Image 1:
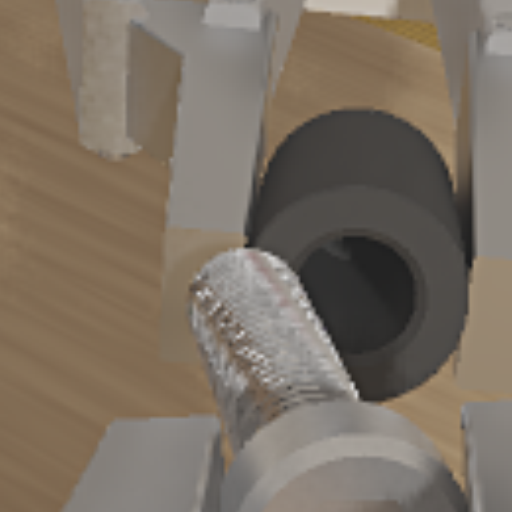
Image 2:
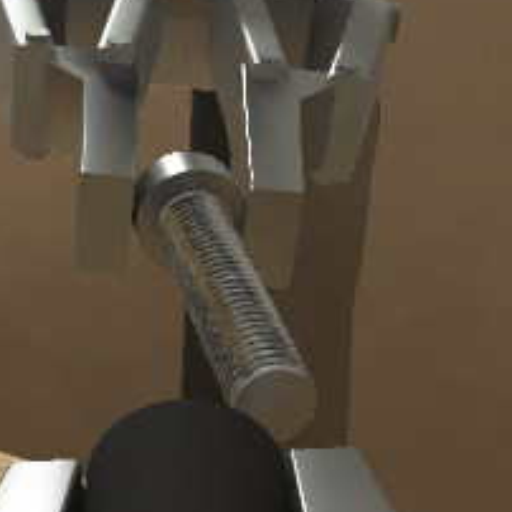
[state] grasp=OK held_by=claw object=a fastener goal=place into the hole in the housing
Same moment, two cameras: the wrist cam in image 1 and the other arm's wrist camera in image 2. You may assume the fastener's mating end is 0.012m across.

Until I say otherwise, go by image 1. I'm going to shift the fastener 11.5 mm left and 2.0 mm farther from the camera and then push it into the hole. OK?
No. That move goes the wrong way. Tilt the fastener's tail end 10.5 deg left, pivoting on its tip. Shift the fastener 11.5 mm right and 2.0 mm farther from the camera. Then guide it straight in.

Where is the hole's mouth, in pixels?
(355, 298)

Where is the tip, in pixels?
(243, 302)

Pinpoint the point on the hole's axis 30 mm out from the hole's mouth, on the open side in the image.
(352, 389)

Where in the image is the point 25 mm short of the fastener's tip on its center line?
(278, 383)

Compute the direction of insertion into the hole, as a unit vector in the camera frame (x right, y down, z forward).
[-0.02, -0.30, 0.96]

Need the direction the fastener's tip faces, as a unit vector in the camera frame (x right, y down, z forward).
[-0.20, -0.30, 0.93]

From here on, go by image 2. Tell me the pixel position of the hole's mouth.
(186, 482)

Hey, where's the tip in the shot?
(274, 406)

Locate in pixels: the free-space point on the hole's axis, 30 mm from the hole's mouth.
(186, 355)

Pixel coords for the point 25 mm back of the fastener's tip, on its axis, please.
(233, 313)

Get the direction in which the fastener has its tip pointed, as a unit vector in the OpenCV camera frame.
[0.20, 0.52, -0.83]

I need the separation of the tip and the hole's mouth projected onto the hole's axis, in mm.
12.6

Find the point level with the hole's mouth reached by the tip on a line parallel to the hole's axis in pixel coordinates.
(280, 463)

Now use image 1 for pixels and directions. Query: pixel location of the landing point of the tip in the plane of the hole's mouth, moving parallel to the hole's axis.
(249, 268)

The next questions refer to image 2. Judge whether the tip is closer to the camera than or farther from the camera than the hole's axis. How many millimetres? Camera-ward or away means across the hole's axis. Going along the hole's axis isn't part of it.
2.1 mm closer
